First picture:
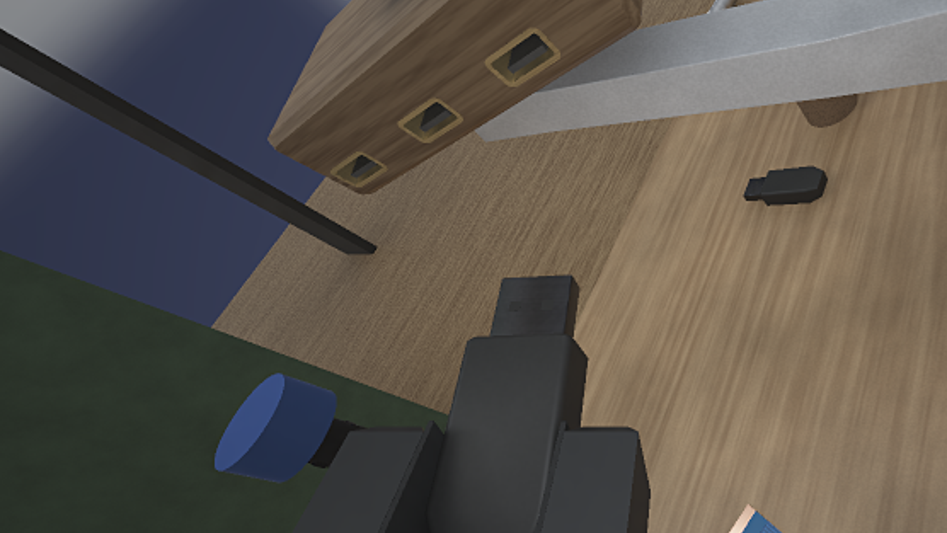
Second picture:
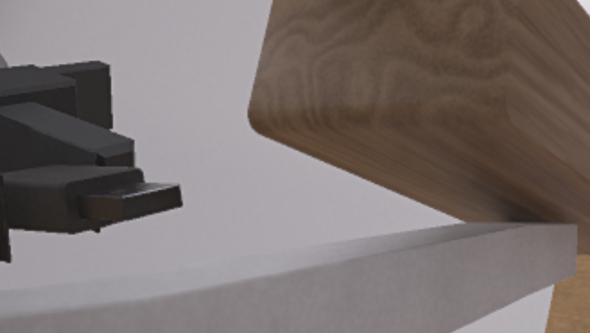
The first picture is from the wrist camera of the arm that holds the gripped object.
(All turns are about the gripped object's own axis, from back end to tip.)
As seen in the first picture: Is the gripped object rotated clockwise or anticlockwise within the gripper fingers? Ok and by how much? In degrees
anticlockwise, 4°
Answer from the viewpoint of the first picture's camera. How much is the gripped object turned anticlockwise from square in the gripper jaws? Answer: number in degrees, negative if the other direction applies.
+4
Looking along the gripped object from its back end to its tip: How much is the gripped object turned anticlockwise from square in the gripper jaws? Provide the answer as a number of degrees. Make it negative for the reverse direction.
+4
